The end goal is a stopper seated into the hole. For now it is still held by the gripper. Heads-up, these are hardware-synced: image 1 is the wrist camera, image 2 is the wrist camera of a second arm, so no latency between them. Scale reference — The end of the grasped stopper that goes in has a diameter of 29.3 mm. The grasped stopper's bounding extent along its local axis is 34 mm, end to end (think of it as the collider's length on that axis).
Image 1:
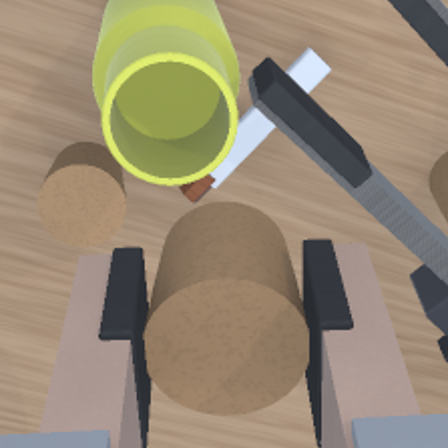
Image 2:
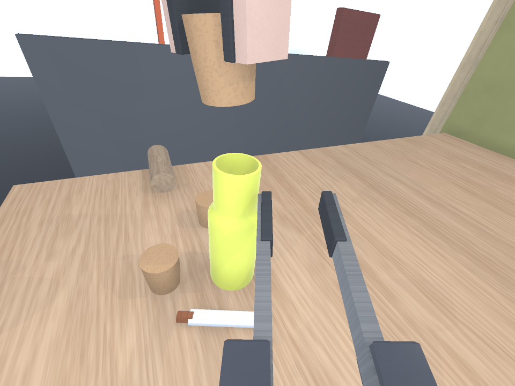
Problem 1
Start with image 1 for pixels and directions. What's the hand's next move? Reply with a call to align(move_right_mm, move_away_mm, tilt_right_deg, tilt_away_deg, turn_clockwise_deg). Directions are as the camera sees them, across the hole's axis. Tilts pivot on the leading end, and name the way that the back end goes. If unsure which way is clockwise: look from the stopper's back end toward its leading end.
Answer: align(-8.1, -17.7, 5, -6, 0)
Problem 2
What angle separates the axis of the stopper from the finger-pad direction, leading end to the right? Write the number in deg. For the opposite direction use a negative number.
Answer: 1
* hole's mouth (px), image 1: (170,121)
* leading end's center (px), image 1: (225,257)
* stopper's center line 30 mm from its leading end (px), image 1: (226,337)
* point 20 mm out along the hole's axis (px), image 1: (172,145)
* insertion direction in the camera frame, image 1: [-0.09, -0.45, 0.89]
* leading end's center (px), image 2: (228,98)
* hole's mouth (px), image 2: (237,163)
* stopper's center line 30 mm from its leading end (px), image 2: (220,25)
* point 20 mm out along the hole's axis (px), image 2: (238,136)
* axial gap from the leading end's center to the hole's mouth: 4.7 cm
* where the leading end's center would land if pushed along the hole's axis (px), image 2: (227,177)
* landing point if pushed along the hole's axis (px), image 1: (211,183)
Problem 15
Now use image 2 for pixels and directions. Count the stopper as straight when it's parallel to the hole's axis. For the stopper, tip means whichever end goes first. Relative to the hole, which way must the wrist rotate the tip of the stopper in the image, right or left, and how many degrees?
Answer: Left, 7 degrees
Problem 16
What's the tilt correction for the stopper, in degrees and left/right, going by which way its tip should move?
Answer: 7° left
